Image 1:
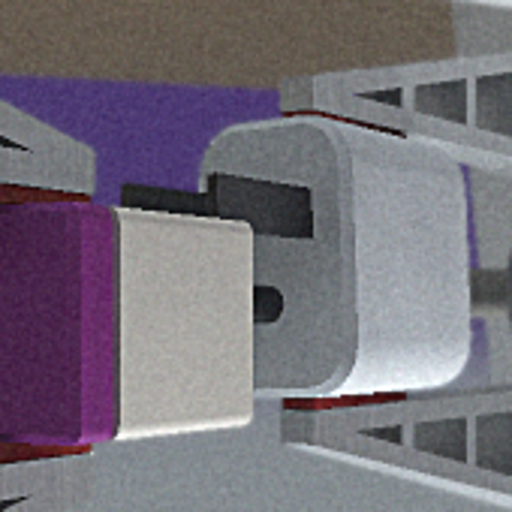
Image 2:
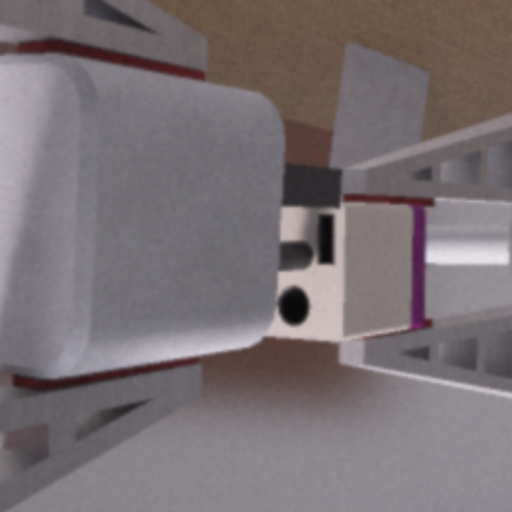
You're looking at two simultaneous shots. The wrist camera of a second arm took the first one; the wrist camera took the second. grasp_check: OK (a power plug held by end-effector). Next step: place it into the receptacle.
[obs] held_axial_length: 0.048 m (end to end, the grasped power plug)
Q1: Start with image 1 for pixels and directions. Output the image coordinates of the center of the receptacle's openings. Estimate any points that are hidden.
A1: (181, 323)
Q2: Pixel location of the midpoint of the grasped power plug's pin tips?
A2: (167, 250)
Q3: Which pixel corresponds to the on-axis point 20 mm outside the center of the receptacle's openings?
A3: (295, 323)
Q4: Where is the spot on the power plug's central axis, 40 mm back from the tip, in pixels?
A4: (371, 266)
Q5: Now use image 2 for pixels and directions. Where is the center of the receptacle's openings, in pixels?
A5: (294, 269)
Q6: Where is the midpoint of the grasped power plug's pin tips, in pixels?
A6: (305, 219)
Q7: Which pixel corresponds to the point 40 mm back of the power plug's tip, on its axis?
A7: (74, 215)
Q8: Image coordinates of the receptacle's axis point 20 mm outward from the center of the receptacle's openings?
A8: (195, 275)
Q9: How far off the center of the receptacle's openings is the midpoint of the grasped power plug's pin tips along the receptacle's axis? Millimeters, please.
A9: 0.7 mm
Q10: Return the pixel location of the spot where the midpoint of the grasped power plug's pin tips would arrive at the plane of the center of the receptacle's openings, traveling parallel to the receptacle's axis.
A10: (308, 219)
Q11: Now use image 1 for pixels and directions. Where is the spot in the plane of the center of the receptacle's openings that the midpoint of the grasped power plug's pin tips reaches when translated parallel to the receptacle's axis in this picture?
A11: (162, 249)
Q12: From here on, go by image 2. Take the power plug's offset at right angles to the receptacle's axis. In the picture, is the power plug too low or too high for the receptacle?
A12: It's too high in the picture.
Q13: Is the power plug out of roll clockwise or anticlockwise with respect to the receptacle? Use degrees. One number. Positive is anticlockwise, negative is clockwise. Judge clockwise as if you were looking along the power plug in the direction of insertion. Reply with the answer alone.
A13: -2
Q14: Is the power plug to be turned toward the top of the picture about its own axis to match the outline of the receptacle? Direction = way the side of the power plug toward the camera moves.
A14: Yes
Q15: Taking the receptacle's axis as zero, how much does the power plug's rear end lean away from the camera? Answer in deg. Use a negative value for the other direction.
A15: 0
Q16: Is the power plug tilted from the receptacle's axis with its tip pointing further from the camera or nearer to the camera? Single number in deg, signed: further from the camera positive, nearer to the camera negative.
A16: 0
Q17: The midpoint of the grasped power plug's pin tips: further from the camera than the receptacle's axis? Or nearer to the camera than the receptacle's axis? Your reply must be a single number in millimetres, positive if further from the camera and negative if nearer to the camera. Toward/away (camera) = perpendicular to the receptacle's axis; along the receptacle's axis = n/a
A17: -3.1
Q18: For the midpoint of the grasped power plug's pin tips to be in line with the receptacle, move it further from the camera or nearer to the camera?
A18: Further
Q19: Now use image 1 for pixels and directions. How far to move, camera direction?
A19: 3.1 mm toward the camera.
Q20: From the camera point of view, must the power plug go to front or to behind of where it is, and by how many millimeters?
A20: To front, 3.1 mm
